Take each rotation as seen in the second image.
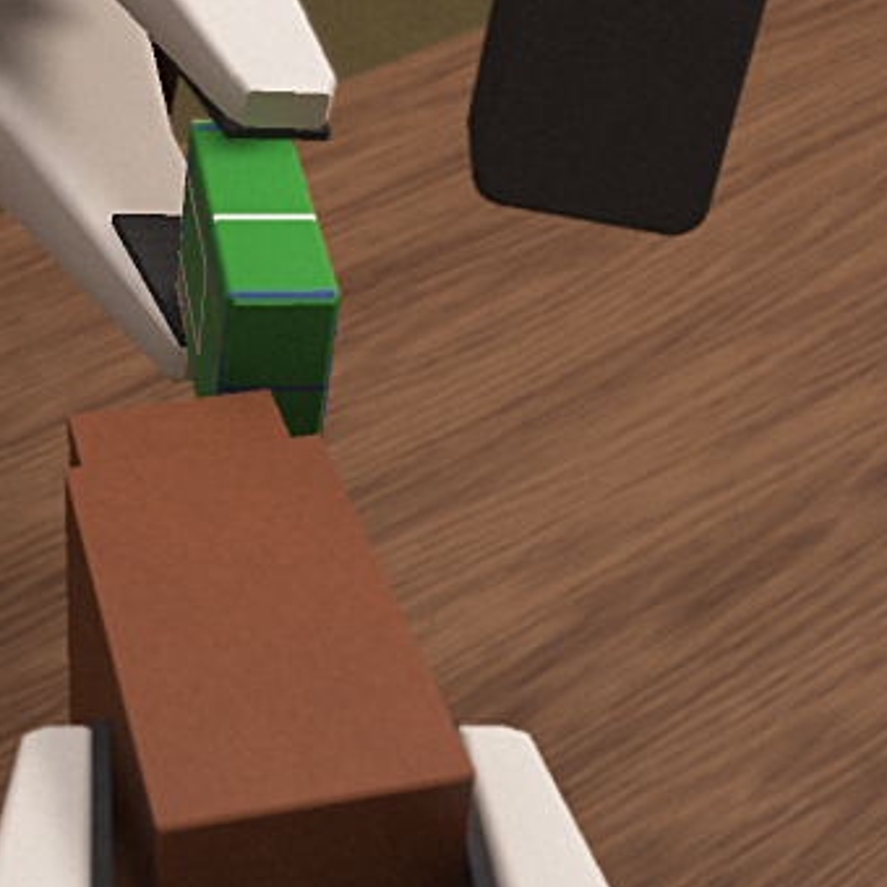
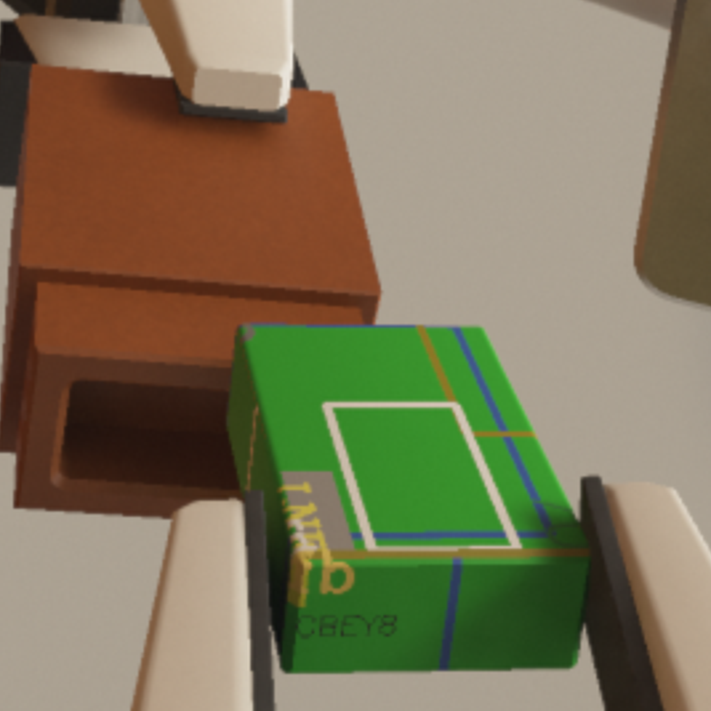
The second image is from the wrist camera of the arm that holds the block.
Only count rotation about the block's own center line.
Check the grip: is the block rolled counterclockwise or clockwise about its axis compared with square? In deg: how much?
8 deg clockwise

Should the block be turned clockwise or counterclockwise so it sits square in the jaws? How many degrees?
8 deg counterclockwise
